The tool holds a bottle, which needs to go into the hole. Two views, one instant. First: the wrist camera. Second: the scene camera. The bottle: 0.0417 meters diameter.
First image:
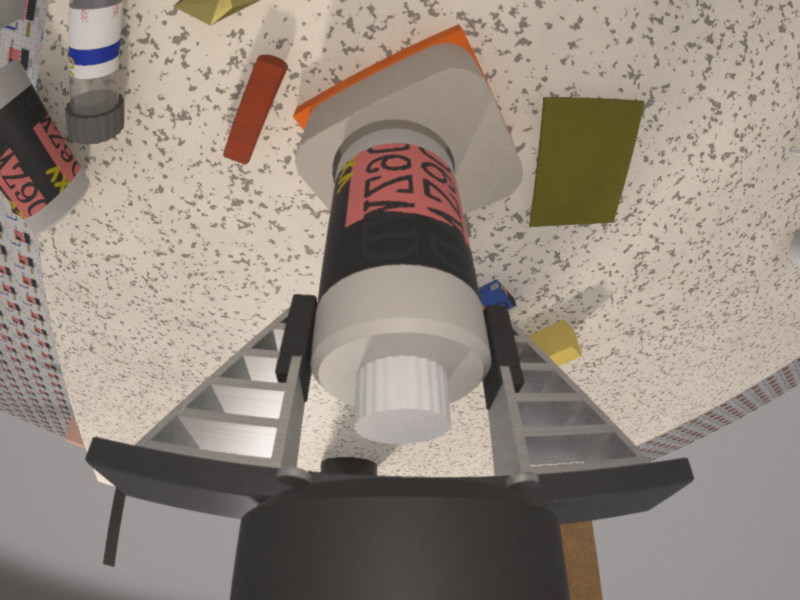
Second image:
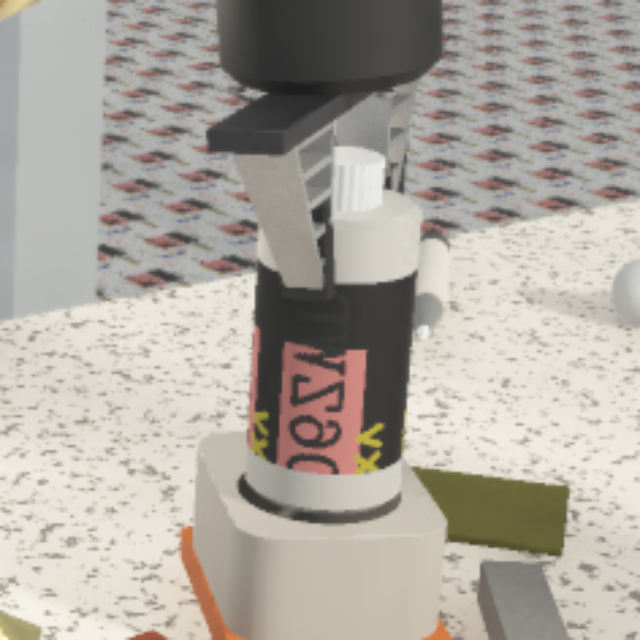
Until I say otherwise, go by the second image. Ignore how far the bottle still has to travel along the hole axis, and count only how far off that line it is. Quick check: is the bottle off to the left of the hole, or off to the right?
It's off to the right.

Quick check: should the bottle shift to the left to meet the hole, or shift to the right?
It should shift to the left.
